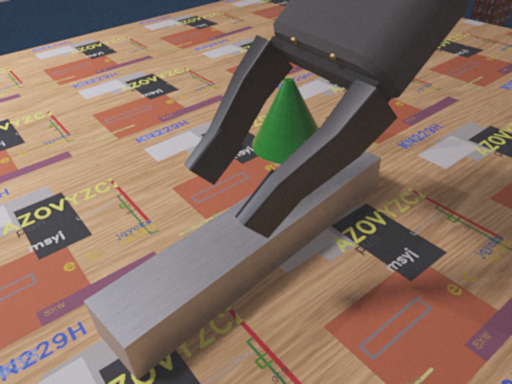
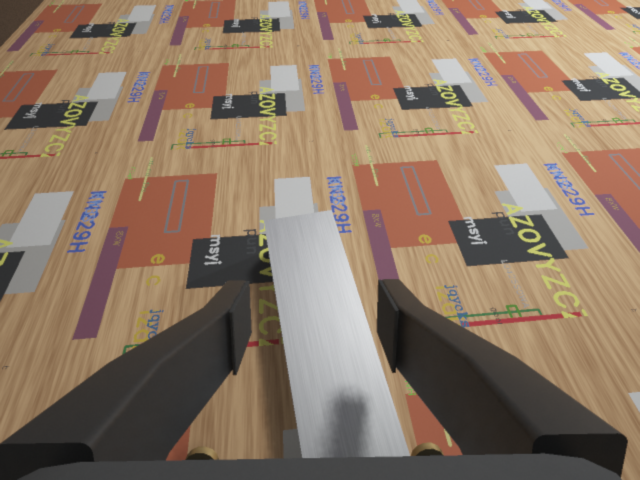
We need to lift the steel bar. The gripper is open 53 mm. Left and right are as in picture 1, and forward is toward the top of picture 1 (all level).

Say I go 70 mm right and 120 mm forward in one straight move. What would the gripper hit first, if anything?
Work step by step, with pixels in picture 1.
Path of the gripper's tip: (223, 199) to (318, 103)
Height above the table: 71 mm to 71 mm
Nothing is in the way.
Answer: Nothing
